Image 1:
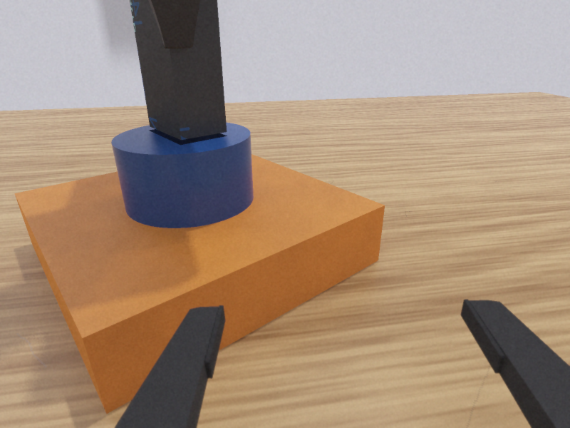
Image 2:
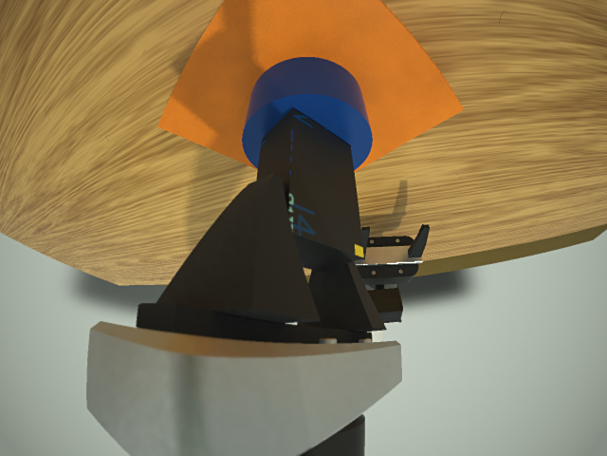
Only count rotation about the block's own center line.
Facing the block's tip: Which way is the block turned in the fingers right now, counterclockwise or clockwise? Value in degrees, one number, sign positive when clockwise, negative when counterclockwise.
19.1
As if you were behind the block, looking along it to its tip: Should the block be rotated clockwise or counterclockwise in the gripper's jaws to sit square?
clockwise
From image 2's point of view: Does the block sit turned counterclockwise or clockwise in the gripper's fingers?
counterclockwise
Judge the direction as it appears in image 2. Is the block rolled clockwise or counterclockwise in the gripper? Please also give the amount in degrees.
19.1° counterclockwise
